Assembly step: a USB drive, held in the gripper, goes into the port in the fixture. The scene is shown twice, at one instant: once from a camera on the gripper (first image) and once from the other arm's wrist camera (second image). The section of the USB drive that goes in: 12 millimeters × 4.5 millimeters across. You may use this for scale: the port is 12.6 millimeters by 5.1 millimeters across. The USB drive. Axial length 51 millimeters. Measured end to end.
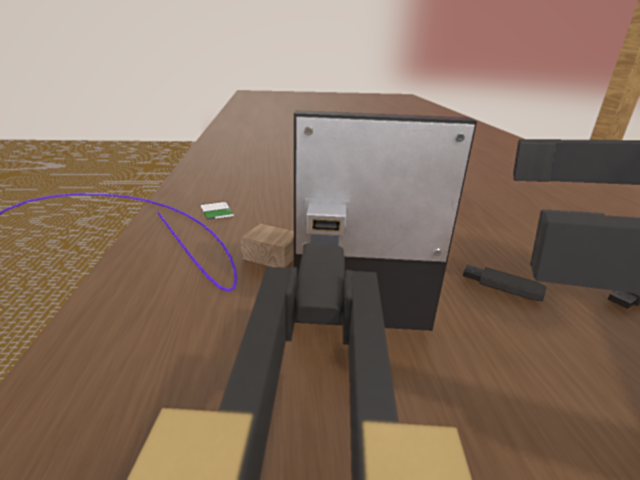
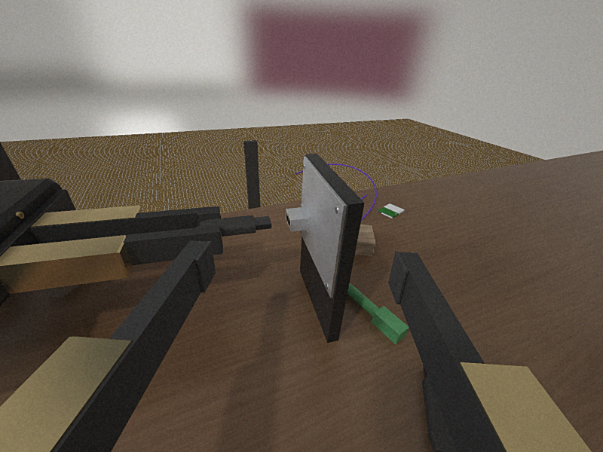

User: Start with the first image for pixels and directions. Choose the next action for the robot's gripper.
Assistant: It's lined up and straight, so guide it straight in.
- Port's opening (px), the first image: (325, 225)
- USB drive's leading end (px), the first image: (324, 239)
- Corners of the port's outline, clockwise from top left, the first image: (312, 219), (339, 220), (339, 230), (312, 229)
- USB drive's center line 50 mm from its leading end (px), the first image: (318, 312)
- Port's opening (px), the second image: (288, 220)
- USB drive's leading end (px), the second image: (270, 222)
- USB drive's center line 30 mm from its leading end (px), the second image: (230, 226)
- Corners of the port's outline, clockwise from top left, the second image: (286, 213), (290, 221), (290, 227), (286, 218)
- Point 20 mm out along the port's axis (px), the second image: (262, 222)
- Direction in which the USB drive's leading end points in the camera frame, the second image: [0.96, -0.11, 0.24]
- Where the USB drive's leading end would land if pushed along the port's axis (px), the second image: (288, 220)
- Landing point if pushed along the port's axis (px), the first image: (325, 225)
